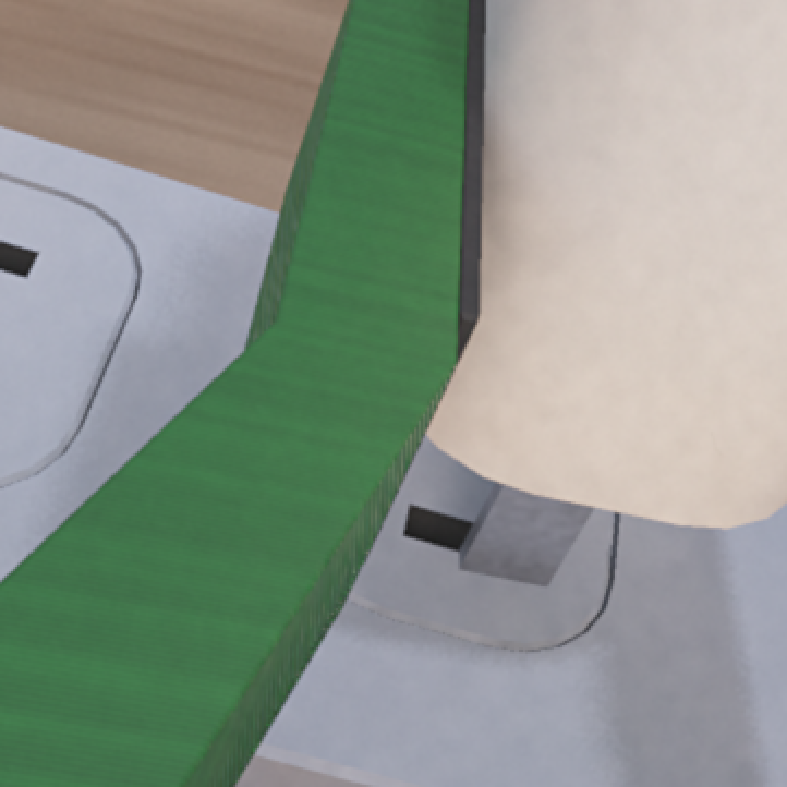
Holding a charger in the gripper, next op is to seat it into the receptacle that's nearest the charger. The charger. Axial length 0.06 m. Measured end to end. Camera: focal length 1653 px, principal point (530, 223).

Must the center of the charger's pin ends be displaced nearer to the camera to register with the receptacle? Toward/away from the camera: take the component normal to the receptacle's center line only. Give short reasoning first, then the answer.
Leading end at (501, 497), receptacle at (470, 465)
Gap along the axis ≈ 2.1 mm
Pushed straight in, it lands at (493, 514)
Its miss has a component of 34.1 px nearer to the camera
Scale that way ≈ 10.8 px/mm
Offset = 34.1 / 10.8 = 3.2 mm
Answer: no
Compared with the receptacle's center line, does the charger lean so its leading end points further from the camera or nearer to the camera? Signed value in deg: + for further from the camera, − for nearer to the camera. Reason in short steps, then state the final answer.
If it were straight, the charger would be seen about 40° from end-on
It's seen about 42° from end-on
Its upper end leans 42 - 40 = 2° further from the camera, so its leading end points nearer to the camera
Answer: -2
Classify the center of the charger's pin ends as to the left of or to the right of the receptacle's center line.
right
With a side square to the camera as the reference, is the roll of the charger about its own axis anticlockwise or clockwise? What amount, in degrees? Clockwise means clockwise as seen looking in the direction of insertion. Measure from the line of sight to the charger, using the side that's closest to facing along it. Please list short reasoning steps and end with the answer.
Across its leading end, its midline runs from (459, 488) to (543, 506)
Square to the camera, that would run from (462, 476) to (541, 519)
So it's rolled about 22° anticlockwise
Answer: anticlockwise, 22°
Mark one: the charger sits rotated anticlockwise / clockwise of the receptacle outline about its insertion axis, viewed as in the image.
anticlockwise
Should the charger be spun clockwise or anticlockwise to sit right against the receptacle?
clockwise
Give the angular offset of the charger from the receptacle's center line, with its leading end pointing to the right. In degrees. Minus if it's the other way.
-1
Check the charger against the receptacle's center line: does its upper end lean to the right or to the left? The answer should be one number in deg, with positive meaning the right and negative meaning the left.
+1
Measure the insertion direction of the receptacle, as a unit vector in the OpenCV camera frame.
[-0.30, 0.69, 0.66]
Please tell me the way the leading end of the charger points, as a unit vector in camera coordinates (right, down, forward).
[-0.33, 0.70, 0.64]
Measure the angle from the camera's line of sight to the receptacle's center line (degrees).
40°
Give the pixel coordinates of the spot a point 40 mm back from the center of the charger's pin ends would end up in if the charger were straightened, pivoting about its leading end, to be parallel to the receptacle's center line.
(712, 75)
